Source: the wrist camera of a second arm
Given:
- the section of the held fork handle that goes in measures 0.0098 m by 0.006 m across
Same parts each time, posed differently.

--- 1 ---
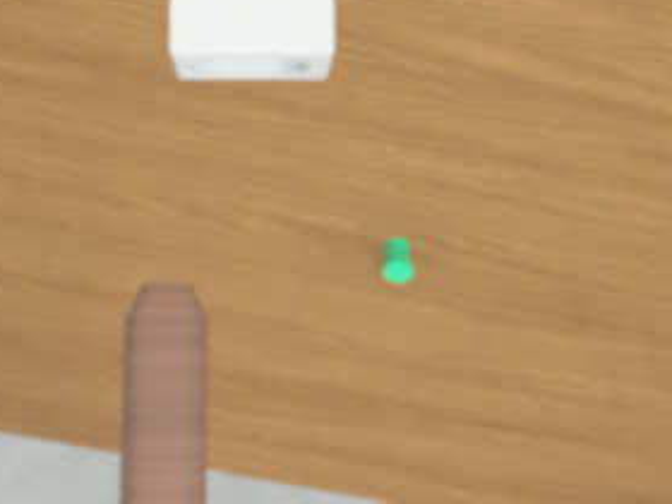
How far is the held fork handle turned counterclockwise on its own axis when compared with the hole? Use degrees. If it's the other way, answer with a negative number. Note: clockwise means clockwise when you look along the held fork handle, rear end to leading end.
0

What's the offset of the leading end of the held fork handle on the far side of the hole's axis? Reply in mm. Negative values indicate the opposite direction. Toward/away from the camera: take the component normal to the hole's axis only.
8.3

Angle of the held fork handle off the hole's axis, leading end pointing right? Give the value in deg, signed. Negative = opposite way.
0

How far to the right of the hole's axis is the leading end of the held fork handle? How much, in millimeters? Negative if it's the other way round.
-9.9

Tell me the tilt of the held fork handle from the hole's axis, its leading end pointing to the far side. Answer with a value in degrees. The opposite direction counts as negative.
1

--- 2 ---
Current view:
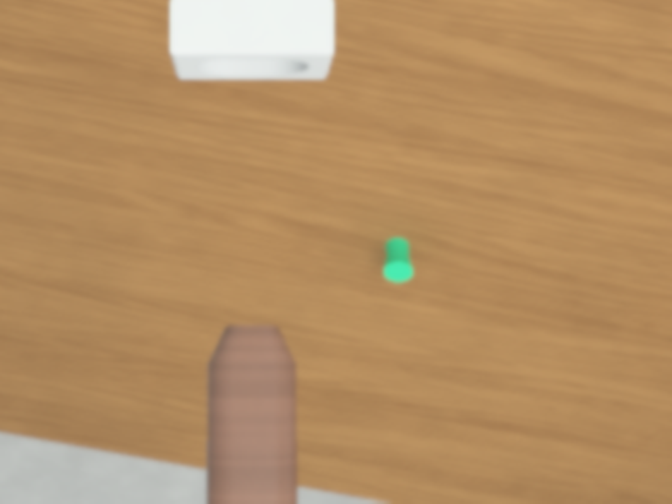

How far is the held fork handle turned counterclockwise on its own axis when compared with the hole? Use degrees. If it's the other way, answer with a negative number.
0

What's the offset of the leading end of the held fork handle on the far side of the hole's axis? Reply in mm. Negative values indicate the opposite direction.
0.0

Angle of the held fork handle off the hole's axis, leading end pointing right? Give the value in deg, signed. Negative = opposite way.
0

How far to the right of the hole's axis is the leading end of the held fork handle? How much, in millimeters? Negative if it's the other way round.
0.0

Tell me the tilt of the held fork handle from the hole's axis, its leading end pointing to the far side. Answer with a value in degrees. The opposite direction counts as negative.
0

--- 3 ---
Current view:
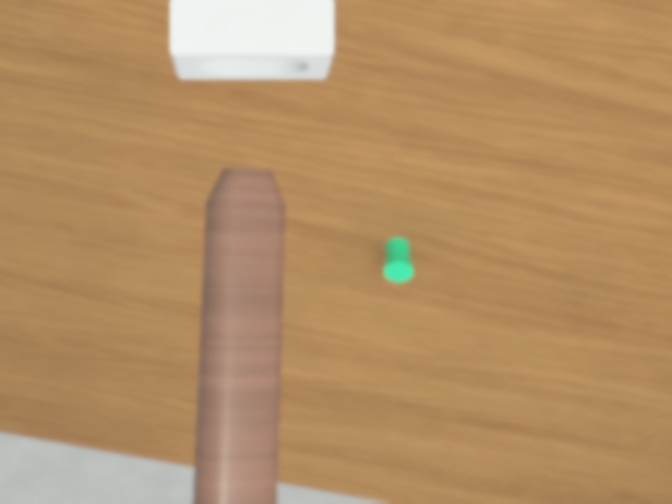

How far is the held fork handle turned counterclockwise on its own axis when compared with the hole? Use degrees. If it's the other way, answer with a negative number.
-22

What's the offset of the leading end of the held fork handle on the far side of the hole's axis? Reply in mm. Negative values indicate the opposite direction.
3.9

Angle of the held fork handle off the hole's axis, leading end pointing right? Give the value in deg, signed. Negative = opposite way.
2

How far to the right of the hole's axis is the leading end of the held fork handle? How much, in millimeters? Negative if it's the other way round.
-0.6

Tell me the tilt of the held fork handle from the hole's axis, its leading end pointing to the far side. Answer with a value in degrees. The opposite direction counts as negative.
-6

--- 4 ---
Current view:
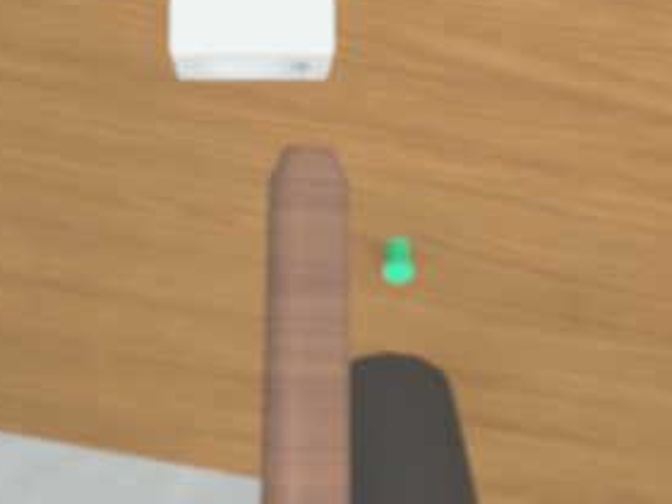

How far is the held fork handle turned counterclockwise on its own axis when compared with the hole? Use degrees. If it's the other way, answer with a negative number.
-26

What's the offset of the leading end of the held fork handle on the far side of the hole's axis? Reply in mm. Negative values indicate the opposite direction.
-2.5

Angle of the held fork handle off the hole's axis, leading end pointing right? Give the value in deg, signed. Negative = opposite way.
2

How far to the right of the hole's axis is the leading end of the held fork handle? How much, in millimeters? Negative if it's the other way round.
6.7

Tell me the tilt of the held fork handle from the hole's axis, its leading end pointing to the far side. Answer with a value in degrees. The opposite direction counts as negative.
1
